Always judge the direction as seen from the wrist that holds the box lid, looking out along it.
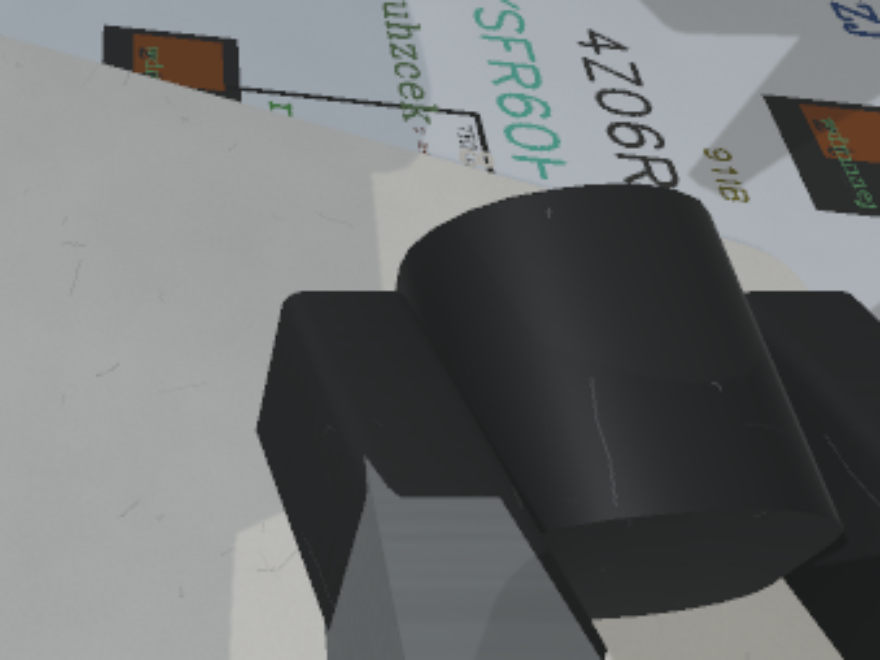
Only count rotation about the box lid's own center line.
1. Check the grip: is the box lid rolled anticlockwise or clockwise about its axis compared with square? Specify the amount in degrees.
anticlockwise, 15.2 deg
